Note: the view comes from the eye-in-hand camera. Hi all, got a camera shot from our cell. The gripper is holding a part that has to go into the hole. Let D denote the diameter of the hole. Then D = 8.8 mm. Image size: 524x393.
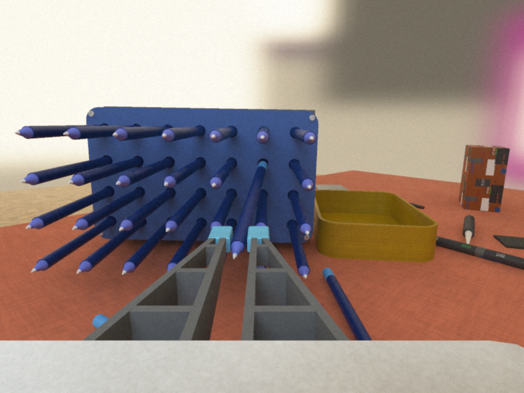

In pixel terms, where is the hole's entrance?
[263, 163]
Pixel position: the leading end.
[262, 165]
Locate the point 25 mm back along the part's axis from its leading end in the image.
[259, 175]
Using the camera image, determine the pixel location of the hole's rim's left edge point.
[257, 163]
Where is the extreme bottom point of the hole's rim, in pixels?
[263, 169]
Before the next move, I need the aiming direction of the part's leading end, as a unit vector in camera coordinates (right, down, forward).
[0.10, -0.38, 0.92]
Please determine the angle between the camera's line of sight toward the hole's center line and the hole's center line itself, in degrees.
6.6
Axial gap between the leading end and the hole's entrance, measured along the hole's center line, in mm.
Can't tell exactly from nearly end-on: roughly 0 to 20 mm. A side view would help.
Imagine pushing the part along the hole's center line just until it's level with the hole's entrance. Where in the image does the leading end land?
[263, 163]
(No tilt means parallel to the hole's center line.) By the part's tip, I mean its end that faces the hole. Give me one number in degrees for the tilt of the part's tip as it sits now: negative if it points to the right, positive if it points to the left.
-5.0°
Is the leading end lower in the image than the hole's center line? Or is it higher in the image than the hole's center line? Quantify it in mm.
0.0 mm
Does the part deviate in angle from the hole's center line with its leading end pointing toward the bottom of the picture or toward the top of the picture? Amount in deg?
10.9° up
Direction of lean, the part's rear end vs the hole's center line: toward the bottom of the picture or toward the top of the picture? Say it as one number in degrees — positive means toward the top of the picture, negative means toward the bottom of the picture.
-10.9
